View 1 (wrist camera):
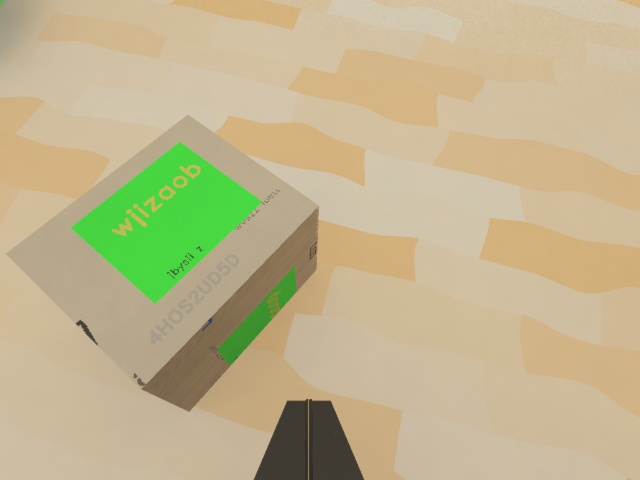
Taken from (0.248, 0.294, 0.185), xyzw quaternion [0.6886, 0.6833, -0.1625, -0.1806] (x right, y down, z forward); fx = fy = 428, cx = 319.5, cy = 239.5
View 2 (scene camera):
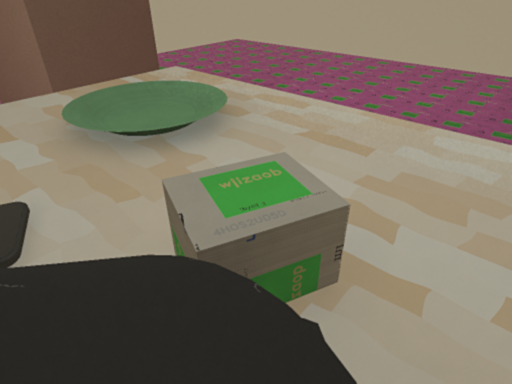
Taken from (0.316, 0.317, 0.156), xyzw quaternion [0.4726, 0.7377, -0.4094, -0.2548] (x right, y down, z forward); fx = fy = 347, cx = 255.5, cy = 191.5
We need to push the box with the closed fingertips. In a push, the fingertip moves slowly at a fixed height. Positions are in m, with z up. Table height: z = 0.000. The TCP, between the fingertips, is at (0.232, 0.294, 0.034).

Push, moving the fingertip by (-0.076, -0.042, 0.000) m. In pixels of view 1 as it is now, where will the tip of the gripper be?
(205, 217)

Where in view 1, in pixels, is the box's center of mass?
(188, 263)

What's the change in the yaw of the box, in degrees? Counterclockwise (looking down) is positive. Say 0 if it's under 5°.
24
